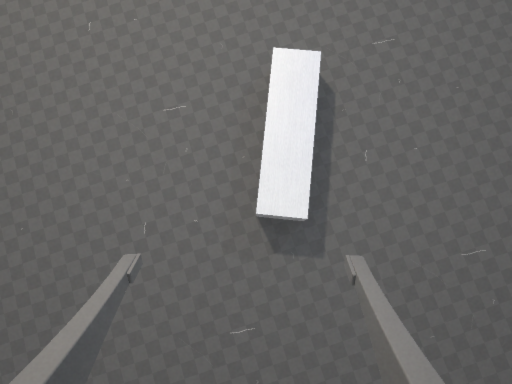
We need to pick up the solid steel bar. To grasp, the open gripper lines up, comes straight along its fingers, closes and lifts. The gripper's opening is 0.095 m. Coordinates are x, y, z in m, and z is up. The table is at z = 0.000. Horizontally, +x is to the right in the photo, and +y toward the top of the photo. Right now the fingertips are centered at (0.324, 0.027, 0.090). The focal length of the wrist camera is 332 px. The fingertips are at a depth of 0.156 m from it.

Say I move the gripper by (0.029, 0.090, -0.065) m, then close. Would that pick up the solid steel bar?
Yes.

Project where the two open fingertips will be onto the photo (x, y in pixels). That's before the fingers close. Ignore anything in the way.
(222, 125) and (358, 124)
